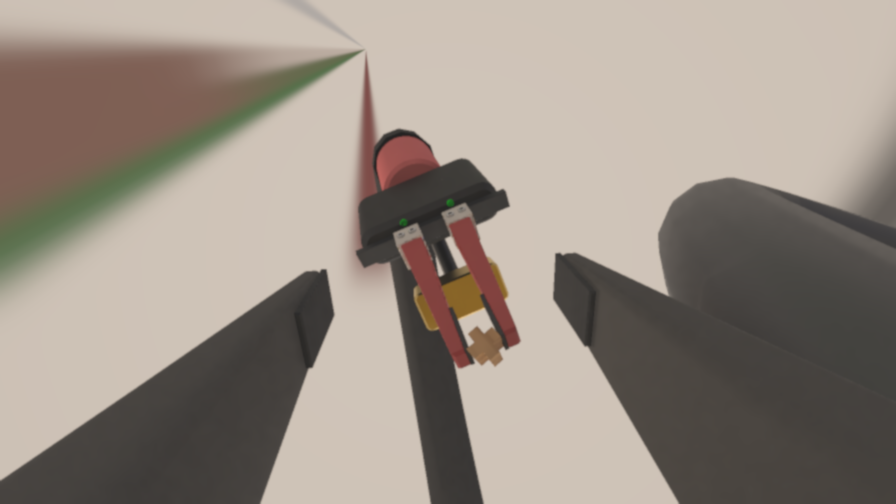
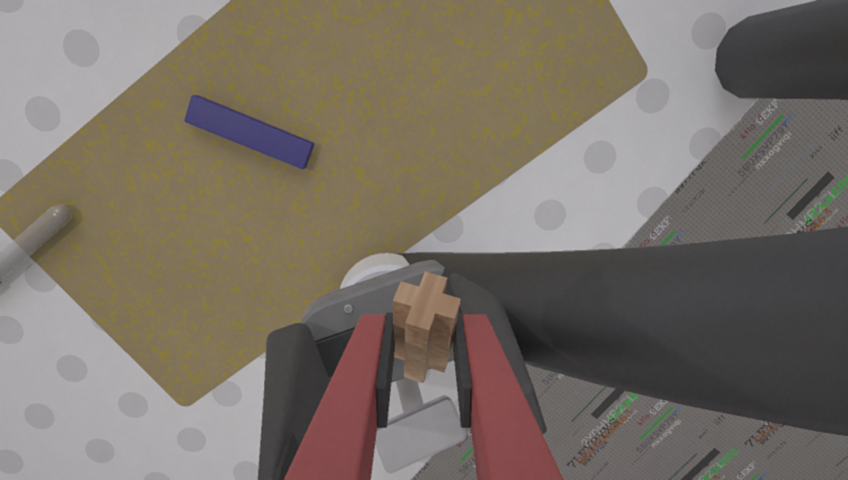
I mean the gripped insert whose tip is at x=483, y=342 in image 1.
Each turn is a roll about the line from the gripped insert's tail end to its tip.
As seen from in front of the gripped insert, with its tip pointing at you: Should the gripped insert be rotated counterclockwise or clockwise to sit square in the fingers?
clockwise

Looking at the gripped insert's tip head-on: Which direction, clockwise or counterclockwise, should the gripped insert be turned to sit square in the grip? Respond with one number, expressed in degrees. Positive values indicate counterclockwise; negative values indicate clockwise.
-18
